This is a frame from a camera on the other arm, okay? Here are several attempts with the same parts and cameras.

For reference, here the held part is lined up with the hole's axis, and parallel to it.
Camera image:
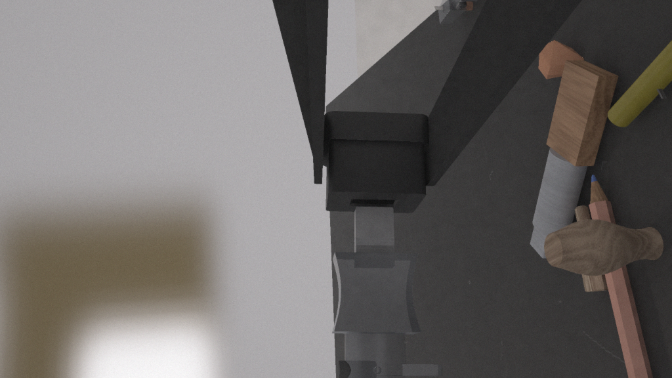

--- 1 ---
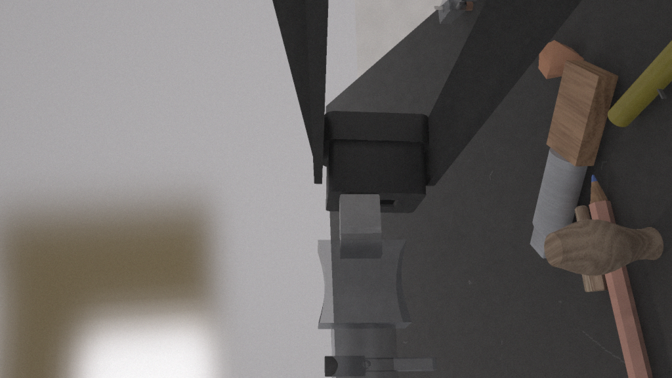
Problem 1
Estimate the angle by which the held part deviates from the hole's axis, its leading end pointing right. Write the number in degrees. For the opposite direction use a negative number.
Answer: -2
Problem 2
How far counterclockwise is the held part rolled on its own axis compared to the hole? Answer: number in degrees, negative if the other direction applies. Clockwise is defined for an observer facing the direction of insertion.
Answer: 1
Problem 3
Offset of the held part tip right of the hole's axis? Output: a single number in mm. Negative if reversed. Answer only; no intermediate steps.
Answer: -4.2
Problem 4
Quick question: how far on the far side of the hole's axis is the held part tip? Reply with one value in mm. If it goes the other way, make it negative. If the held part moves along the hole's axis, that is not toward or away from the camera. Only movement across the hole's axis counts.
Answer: -8.9
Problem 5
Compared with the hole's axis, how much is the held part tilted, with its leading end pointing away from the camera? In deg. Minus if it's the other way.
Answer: 4
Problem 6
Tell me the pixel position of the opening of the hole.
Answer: [373, 203]
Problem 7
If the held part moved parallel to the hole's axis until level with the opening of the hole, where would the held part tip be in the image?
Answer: [359, 194]

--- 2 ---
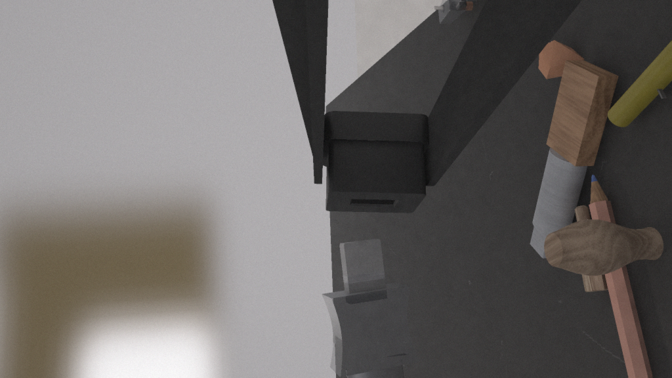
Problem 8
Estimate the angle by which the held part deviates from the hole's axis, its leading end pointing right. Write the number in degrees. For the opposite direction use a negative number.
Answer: -6
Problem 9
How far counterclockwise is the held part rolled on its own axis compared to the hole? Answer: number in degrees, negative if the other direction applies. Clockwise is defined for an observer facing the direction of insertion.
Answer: -11
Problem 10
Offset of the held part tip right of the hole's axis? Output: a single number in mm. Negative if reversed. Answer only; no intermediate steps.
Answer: -4.2
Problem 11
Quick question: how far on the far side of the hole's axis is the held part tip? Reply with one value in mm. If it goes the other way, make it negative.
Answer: -0.5
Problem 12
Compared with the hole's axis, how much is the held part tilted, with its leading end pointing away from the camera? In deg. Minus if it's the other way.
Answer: -15
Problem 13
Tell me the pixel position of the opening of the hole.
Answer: [373, 203]
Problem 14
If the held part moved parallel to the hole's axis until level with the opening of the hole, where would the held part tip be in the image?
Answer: [359, 202]

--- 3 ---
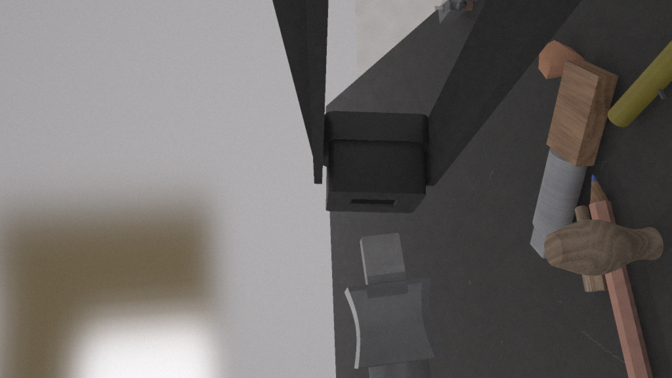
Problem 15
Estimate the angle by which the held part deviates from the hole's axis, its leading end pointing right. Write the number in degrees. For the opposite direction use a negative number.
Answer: -8
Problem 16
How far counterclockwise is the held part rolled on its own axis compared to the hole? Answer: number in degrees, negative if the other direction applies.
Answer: 0
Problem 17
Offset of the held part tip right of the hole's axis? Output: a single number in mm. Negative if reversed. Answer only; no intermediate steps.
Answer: 1.5
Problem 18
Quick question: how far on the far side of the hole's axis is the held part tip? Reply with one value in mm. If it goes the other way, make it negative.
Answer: 0.7
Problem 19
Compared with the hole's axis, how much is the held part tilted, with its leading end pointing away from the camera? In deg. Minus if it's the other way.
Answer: -1
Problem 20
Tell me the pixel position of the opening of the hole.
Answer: [373, 203]
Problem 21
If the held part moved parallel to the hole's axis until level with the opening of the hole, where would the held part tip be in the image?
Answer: [378, 203]

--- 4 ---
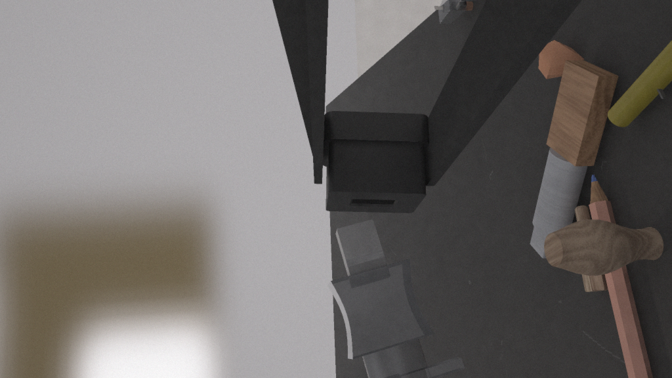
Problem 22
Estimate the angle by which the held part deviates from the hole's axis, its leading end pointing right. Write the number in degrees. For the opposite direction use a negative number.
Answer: -16
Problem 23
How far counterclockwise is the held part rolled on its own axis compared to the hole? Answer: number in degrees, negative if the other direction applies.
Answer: -2
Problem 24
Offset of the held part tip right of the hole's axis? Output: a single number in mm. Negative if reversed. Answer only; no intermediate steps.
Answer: -5.9
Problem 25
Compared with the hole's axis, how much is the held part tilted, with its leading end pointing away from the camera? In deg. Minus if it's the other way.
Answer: -4
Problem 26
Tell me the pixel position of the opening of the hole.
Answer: [373, 203]
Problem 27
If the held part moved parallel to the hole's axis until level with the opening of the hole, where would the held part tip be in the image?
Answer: [353, 203]

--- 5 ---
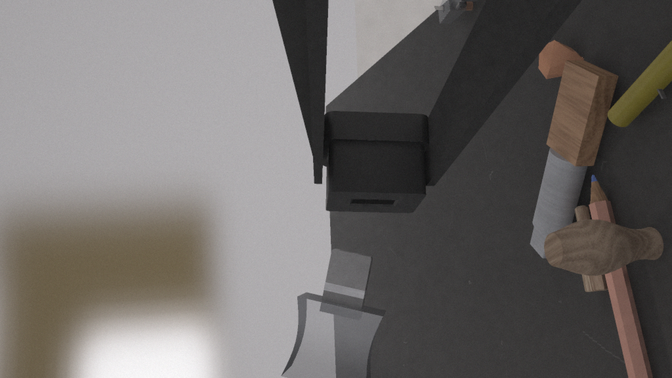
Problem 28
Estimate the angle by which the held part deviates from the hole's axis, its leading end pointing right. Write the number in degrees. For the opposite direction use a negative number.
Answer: 12
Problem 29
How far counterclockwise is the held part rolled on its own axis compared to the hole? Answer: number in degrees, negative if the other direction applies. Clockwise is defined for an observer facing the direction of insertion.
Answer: 12
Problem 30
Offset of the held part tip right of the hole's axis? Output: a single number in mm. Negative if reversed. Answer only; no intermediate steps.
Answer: -6.0
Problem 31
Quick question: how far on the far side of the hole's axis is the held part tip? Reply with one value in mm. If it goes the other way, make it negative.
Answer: -7.8
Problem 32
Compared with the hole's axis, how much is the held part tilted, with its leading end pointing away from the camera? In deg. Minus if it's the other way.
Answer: -14
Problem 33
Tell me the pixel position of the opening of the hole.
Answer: [373, 203]
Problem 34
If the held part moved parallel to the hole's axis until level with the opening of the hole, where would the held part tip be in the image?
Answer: [352, 195]
